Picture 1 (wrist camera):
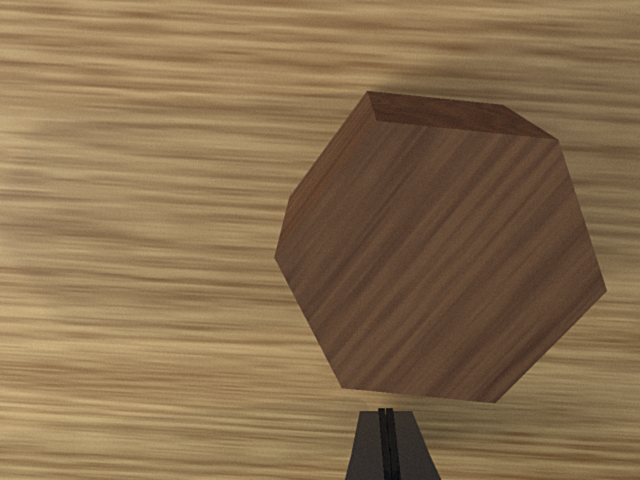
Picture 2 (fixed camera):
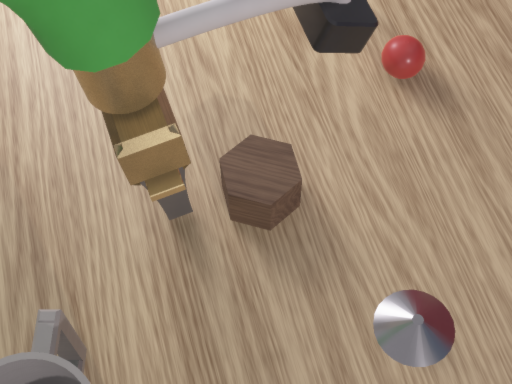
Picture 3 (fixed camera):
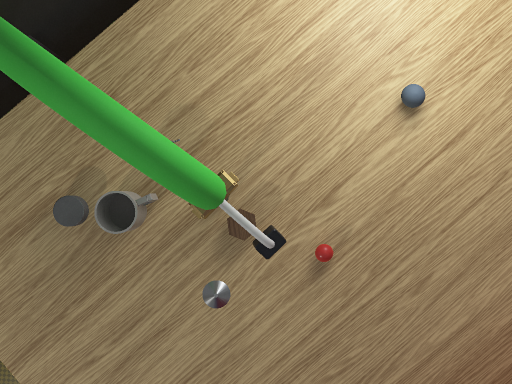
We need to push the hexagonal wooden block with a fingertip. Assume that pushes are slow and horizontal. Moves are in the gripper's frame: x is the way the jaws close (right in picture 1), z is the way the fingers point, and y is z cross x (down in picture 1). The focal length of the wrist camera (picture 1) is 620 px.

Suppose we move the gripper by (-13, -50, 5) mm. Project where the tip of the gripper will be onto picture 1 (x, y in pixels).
(327, 248)

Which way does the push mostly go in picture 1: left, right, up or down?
up

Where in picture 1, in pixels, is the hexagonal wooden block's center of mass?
(427, 237)

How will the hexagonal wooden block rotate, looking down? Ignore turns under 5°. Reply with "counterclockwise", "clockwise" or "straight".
clockwise
